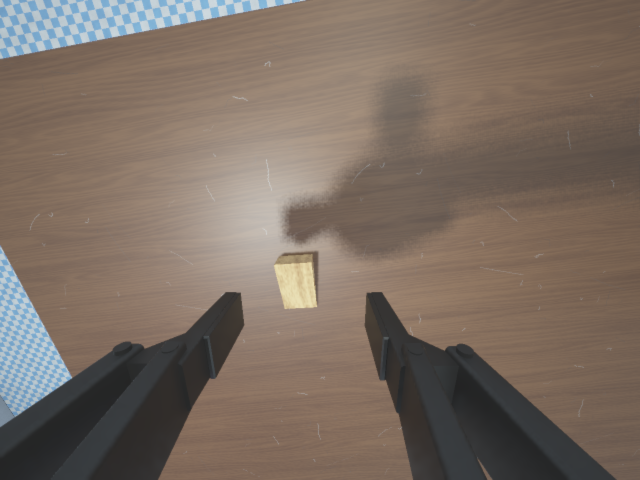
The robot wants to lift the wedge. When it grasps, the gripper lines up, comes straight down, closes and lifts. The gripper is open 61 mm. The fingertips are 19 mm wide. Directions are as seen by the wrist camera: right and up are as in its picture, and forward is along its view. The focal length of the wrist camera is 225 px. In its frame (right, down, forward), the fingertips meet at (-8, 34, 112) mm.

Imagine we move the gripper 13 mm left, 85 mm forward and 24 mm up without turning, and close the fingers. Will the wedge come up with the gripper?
Yes.

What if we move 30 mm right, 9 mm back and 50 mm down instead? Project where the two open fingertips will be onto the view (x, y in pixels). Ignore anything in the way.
(300, 424) and (435, 425)

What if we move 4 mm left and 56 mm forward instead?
(262, 285) and (344, 286)
